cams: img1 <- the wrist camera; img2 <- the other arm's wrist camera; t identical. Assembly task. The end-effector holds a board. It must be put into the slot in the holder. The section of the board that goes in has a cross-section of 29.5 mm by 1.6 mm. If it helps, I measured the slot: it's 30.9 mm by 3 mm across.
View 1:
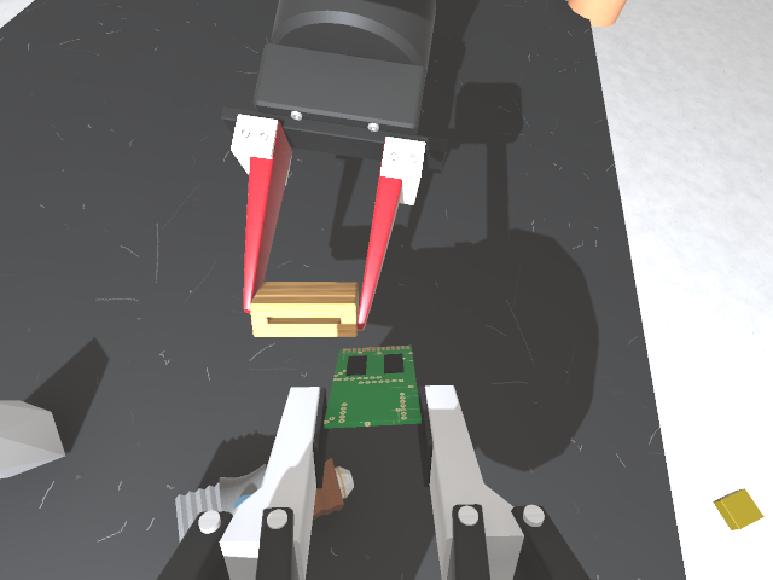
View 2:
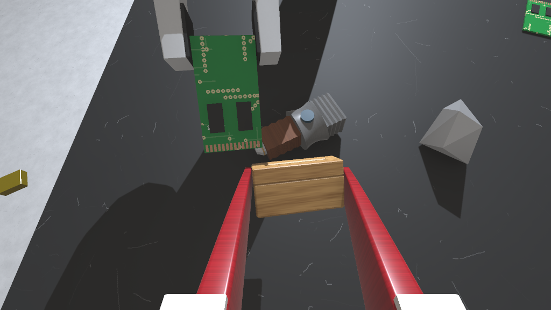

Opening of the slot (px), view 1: [304, 321]
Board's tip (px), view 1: [375, 348]
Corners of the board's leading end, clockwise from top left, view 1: [340, 348], [411, 344], [411, 348], [340, 352]
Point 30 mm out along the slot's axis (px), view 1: [292, 360]
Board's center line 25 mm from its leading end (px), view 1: [374, 377]
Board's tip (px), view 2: [234, 150]
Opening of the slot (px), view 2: [295, 162]
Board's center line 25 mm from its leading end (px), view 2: [229, 101]
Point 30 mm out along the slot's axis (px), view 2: [291, 101]
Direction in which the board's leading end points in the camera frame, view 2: [0.05, 0.97, 0.25]
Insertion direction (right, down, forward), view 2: [0.08, 0.99, 0.13]
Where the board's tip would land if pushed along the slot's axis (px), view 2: [235, 165]
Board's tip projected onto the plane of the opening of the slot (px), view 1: [375, 338]

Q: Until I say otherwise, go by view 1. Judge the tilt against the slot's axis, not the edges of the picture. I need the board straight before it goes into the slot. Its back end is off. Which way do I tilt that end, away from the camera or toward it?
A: Away from the camera.

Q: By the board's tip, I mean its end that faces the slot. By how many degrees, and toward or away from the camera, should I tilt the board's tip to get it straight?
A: 7 degrees, toward the camera.

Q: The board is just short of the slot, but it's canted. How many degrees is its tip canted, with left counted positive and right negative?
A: -2°

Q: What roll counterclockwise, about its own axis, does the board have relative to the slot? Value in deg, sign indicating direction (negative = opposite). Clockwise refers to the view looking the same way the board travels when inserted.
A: 4

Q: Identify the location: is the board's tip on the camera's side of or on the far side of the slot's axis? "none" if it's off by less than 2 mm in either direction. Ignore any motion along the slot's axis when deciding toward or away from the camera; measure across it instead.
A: Far side

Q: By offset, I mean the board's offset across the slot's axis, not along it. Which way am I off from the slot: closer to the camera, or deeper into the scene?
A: Deeper into the scene.

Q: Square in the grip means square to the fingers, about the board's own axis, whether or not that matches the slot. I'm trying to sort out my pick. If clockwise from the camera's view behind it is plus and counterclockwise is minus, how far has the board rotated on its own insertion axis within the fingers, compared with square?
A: -3°

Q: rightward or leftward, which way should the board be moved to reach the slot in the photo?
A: leftward
